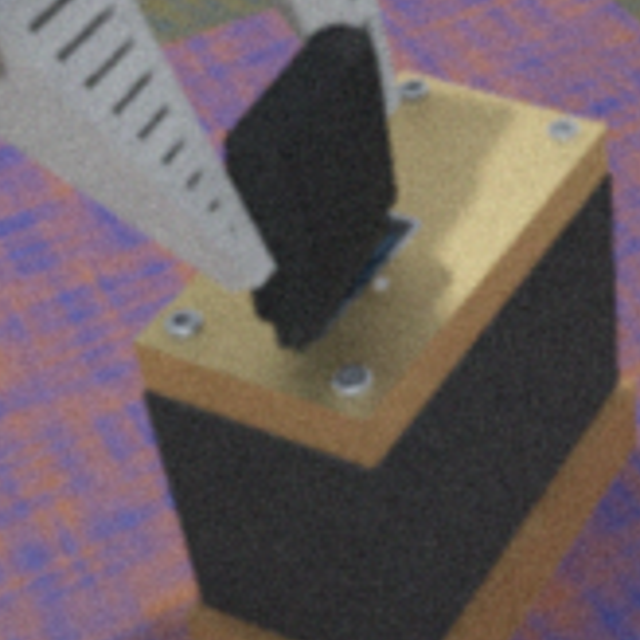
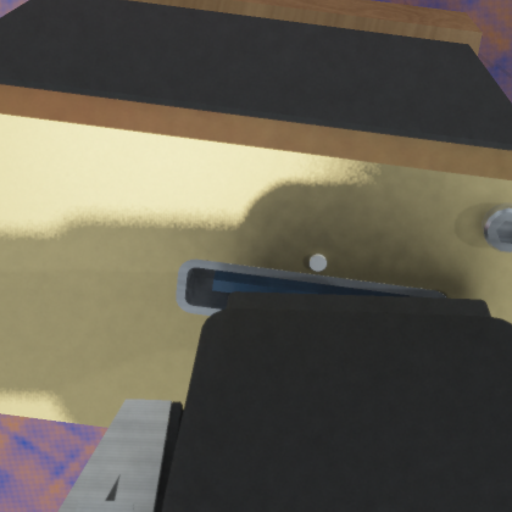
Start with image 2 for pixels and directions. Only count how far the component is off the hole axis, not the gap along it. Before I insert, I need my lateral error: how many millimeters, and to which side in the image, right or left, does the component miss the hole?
5.2 mm, right
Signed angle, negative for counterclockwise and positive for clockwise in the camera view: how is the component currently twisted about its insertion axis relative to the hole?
-6°
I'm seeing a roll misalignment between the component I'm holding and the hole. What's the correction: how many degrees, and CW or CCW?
6° CW
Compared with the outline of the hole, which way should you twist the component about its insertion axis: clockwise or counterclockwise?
Twist it clockwise.
